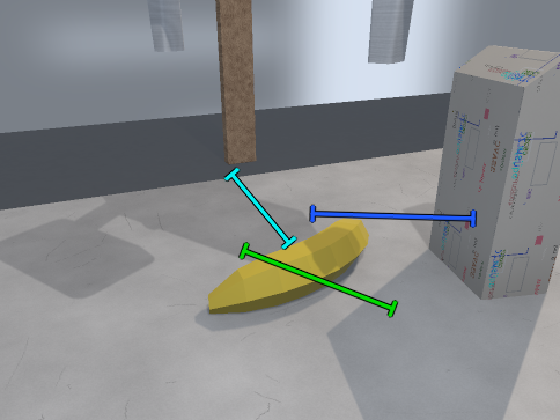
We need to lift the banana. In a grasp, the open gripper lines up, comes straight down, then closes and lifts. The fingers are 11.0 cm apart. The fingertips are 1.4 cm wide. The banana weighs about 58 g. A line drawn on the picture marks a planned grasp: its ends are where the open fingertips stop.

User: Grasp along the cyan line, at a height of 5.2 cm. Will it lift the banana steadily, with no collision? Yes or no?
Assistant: No
